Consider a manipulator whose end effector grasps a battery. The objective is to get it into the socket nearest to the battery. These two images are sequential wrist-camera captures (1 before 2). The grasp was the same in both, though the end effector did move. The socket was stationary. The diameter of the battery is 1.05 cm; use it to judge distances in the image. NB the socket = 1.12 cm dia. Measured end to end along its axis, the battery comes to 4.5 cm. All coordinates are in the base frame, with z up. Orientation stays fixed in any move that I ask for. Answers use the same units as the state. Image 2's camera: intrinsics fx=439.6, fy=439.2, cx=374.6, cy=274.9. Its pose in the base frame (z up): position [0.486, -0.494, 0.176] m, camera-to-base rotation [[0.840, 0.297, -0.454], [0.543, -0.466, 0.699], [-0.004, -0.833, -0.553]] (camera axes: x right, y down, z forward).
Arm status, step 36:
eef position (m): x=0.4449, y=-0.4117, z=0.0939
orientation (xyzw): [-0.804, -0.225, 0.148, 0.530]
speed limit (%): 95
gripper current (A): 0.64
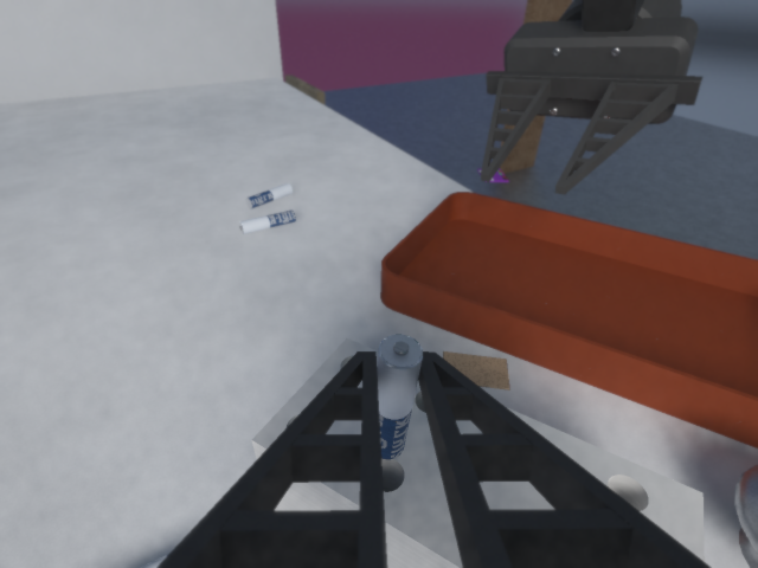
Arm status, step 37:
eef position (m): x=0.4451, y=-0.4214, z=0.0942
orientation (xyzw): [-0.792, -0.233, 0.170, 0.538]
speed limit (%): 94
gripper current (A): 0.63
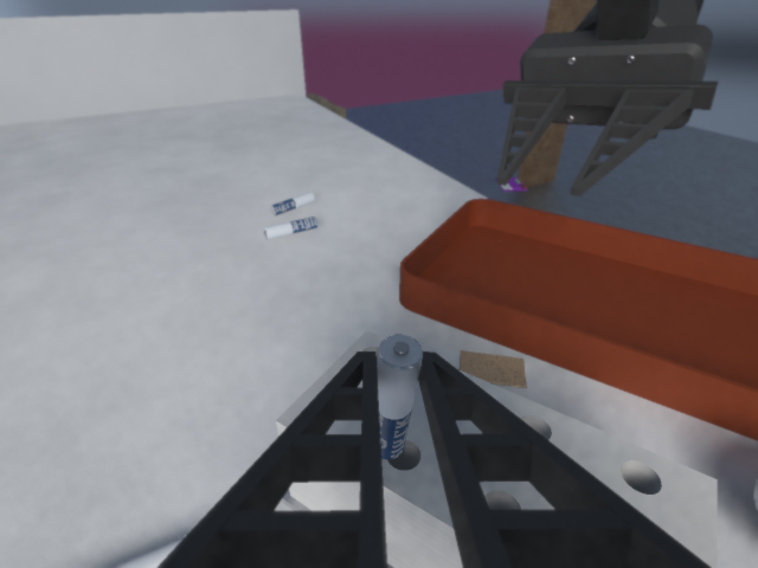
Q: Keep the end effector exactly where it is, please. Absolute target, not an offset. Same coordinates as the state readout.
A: x=0.4451, y=-0.4214, z=0.0942
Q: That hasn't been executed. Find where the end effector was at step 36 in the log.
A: x=0.4449, y=-0.4117, z=0.0939
